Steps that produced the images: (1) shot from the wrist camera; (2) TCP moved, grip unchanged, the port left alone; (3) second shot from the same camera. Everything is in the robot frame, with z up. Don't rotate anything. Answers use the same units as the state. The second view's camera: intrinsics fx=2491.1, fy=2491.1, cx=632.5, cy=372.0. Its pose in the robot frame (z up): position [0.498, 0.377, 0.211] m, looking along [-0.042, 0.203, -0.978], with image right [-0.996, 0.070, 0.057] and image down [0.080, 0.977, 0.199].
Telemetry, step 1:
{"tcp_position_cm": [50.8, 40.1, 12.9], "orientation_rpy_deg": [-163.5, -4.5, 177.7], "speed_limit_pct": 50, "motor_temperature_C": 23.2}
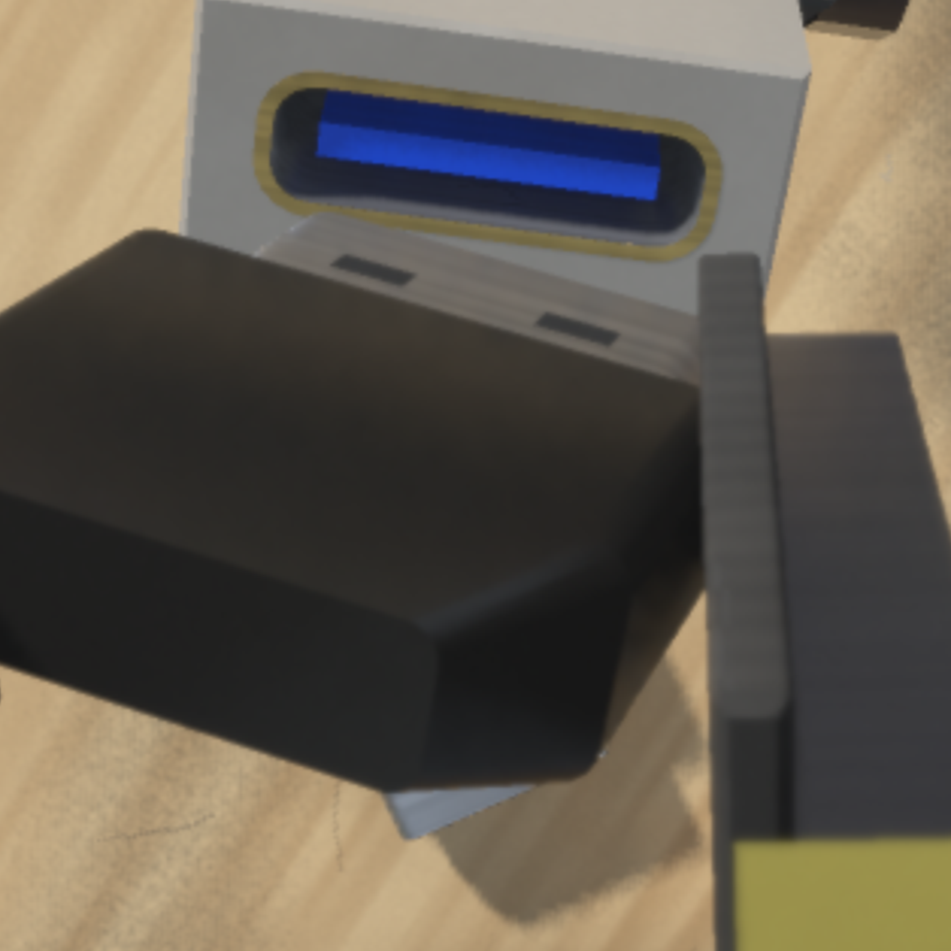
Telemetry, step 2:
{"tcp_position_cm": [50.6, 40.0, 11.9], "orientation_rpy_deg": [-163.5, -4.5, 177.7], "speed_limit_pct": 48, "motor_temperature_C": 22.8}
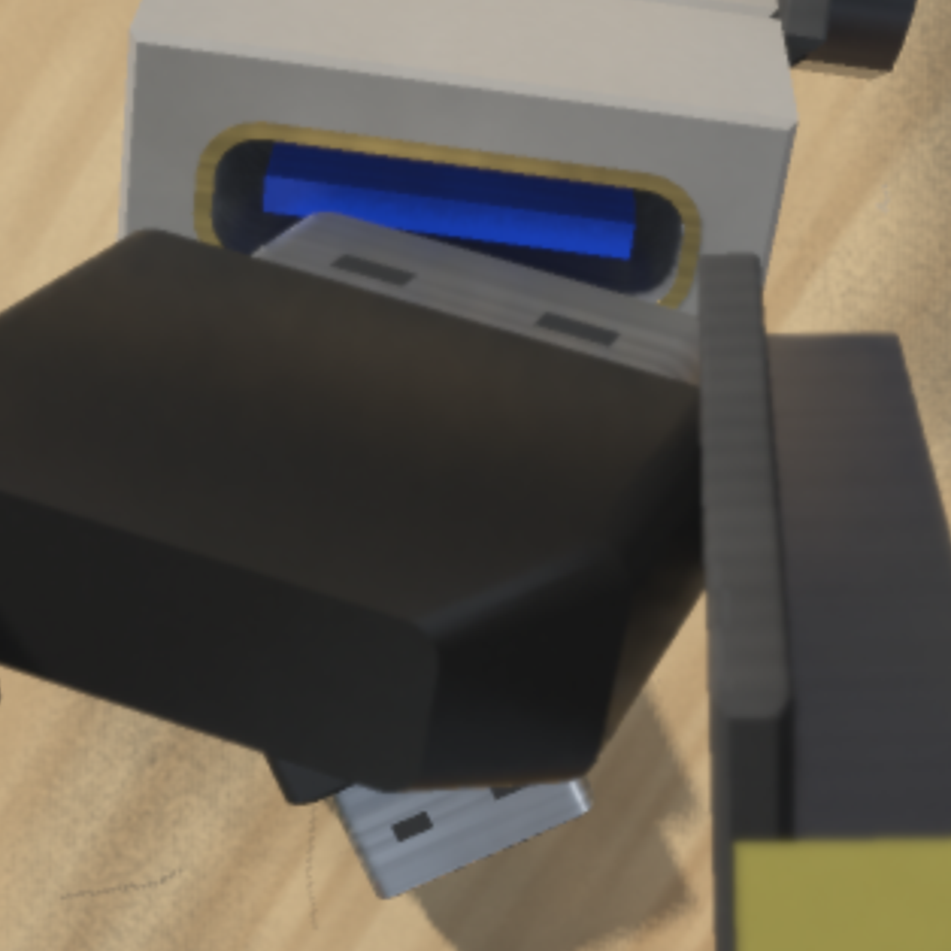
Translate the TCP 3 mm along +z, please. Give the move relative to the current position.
[0.0, 0.0, 0.3]
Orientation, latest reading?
[-163.5, -4.5, 177.7]
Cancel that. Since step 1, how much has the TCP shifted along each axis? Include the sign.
[-0.2, -0.1, -1.0]
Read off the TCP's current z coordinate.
11.9
